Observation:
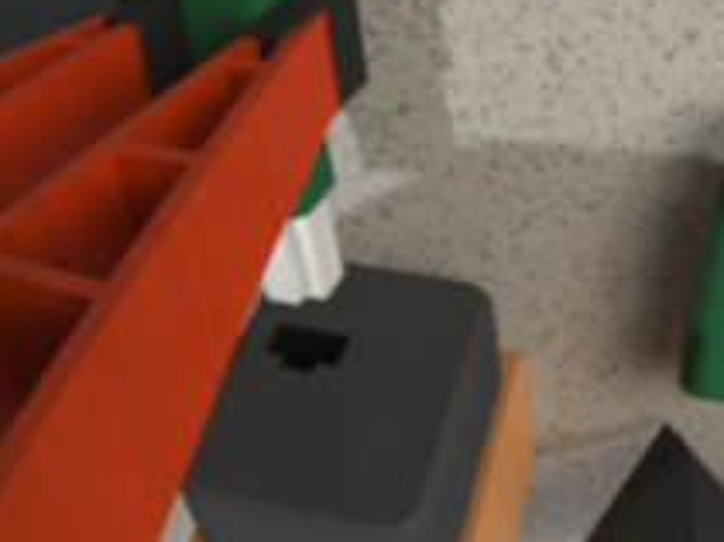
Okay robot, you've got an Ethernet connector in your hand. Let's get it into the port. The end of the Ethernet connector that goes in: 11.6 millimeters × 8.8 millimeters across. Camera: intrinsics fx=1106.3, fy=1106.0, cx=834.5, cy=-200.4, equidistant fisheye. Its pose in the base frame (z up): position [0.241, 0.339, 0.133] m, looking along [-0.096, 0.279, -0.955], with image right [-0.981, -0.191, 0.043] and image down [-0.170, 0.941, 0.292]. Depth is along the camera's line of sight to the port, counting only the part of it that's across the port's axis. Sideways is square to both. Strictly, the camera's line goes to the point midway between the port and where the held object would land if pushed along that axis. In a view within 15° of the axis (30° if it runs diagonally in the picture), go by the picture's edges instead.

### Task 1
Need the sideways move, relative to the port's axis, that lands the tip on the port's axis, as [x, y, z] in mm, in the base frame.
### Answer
[-0.6, -0.1, 3.4]
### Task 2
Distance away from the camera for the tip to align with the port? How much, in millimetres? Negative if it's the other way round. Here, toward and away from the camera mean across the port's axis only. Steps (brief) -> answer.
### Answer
Tip at (300, 281), port at (307, 344)
Gap along the axis ≈ 9.8 mm
Pushed straight in, it lands at (311, 329)
Its miss has a component of 14.7 px farther from the camera
Scale that way ≈ 4.6 px/mm
Offset = 14.7 / 4.6 = 3.2 mm
Final answer: -3.2
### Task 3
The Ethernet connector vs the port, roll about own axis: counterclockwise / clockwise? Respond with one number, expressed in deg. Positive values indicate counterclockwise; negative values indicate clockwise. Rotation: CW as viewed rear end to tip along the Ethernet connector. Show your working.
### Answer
Across its tip, its midline runs from (266, 275) to (334, 287)
Matched to the port, that would run from (265, 277) to (335, 285)
So it's rolled about 4° clockwise
Final answer: -4
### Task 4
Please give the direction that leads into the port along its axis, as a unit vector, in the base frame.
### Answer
[-0.10, 1.00, 0.00]
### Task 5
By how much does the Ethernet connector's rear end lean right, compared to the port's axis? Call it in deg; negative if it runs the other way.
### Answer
-2
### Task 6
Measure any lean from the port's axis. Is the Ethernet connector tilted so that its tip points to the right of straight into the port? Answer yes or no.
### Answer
yes
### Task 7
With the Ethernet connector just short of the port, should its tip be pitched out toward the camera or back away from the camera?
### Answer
Back away from the camera
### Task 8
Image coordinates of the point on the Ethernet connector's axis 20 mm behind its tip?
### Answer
(271, 163)
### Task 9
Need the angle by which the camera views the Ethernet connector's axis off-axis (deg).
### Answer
56
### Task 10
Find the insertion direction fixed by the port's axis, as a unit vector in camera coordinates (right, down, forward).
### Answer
[-0.09, 0.95, 0.29]
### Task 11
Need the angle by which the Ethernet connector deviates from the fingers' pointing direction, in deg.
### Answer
90
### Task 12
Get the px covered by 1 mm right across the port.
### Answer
6.5
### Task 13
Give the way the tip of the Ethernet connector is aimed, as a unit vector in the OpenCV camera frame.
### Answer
[0.00, 0.98, 0.20]
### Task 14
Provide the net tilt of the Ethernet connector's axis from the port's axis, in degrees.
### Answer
8
